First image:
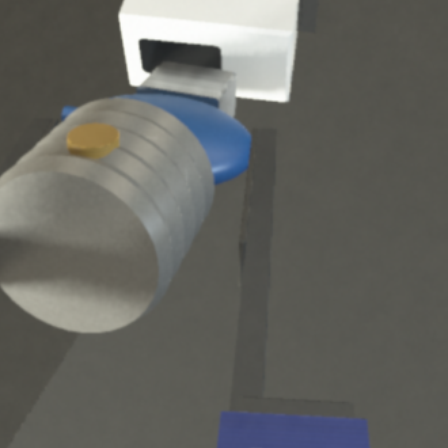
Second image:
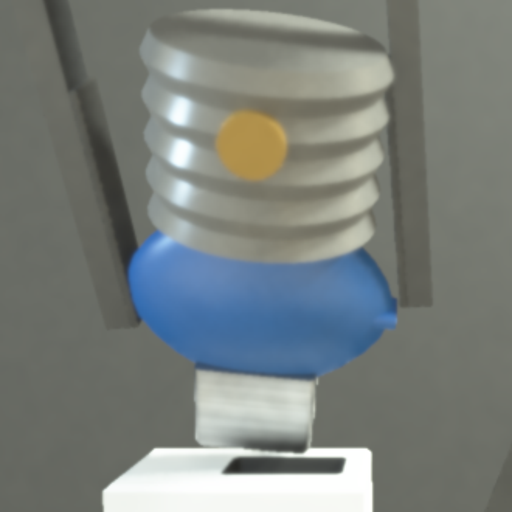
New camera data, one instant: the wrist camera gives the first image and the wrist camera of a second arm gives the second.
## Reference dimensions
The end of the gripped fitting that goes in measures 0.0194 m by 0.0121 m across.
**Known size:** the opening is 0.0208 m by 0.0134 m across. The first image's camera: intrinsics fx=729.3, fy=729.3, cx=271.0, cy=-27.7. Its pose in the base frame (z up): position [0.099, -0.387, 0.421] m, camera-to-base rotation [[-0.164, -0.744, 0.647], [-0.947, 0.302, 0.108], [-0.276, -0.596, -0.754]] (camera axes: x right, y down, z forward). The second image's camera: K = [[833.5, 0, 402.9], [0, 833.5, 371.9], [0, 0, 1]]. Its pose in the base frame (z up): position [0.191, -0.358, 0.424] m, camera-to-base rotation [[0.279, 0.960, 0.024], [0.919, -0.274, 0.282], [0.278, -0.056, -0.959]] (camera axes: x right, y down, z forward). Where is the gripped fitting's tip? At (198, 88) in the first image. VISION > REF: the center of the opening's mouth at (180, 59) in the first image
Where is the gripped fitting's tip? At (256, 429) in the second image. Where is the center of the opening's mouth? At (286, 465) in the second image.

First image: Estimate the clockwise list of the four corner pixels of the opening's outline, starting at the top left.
(136, 37), (221, 45), (222, 81), (142, 72)
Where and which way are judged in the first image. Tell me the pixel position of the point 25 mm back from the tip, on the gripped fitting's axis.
(161, 134)
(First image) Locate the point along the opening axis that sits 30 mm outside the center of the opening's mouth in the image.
(152, 163)
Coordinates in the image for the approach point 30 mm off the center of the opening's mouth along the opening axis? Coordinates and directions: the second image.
(282, 292)
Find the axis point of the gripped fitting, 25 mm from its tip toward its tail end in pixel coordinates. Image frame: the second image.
(261, 308)
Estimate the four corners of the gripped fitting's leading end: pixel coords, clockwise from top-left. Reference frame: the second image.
(210, 404), (311, 414), (306, 455), (197, 445)
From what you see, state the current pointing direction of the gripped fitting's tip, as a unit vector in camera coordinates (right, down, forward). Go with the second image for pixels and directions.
[-0.13, 0.81, 0.57]
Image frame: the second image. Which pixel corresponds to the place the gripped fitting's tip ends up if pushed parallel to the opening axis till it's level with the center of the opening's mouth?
(257, 460)
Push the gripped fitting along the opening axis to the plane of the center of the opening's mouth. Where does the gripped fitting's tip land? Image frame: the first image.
(203, 70)
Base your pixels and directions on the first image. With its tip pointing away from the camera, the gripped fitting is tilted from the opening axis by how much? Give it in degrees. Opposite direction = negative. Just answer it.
25
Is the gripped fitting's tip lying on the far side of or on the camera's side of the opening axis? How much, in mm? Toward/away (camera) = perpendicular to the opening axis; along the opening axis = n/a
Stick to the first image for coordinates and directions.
1.8 mm to the far side
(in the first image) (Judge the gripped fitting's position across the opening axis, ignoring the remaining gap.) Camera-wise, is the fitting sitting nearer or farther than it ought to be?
farther
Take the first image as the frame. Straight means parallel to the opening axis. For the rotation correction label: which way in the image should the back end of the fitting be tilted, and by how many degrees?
Right, 13°
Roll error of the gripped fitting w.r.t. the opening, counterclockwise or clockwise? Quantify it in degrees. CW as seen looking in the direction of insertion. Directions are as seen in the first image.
2° counterclockwise
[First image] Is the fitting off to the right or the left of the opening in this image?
The right
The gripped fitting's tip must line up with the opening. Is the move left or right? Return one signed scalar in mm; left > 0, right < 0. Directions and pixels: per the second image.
-5.0
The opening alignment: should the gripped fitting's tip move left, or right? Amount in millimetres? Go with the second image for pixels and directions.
5.0 mm right
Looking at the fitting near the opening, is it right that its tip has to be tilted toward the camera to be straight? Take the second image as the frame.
Yes
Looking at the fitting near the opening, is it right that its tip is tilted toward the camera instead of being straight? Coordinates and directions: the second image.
No
